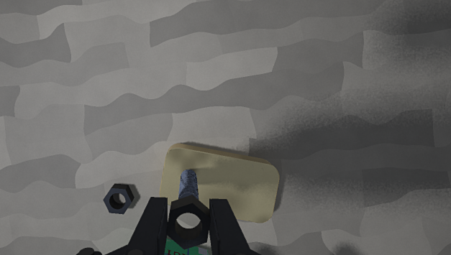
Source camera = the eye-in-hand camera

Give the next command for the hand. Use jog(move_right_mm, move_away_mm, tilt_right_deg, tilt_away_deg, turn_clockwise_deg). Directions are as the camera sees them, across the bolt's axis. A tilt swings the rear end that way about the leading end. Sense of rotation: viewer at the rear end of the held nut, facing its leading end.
jog(0.0, 0.0, 0, 0, 0)
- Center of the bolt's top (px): (188, 202)
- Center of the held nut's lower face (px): (188, 216)
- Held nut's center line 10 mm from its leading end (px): (188, 226)
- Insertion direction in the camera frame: [0.06, -0.02, 1.00]
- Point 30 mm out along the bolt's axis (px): (188, 231)
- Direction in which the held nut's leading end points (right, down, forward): [0.06, -0.02, 1.00]
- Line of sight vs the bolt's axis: 23 degrees
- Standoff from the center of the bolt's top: 15.7 mm
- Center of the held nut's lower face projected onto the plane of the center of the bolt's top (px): (188, 202)
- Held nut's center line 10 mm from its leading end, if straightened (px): (188, 226)
